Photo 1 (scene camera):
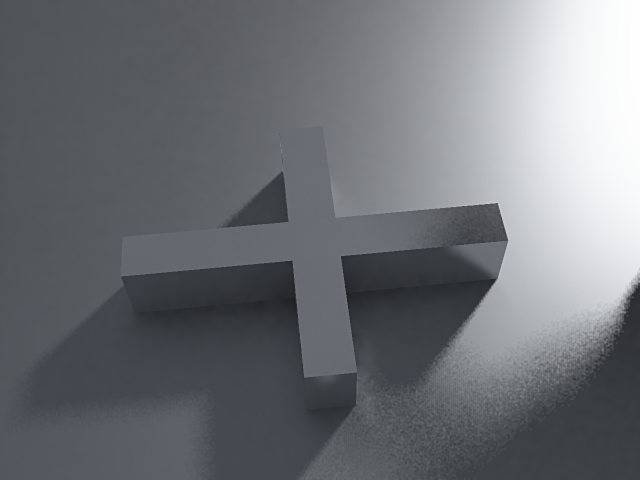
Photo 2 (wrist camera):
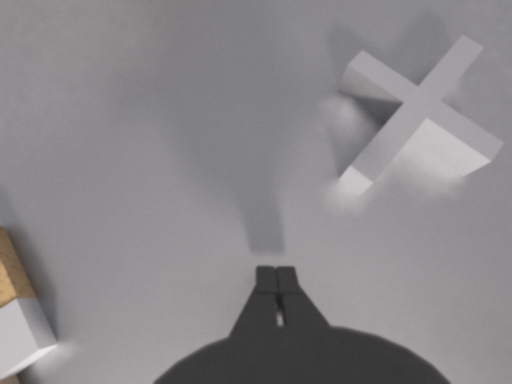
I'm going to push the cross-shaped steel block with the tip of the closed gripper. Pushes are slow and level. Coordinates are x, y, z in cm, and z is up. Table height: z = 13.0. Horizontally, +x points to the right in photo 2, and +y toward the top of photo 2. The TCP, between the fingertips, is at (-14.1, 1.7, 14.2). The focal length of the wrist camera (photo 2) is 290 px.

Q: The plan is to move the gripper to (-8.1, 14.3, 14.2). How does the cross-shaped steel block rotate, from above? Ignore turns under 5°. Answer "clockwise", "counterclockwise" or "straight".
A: clockwise

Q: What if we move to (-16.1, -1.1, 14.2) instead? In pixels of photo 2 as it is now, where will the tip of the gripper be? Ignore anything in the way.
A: (231, 340)

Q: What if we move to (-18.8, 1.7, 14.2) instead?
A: (174, 276)

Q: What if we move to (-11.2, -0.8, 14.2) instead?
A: (340, 334)

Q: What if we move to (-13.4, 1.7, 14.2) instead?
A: (289, 276)
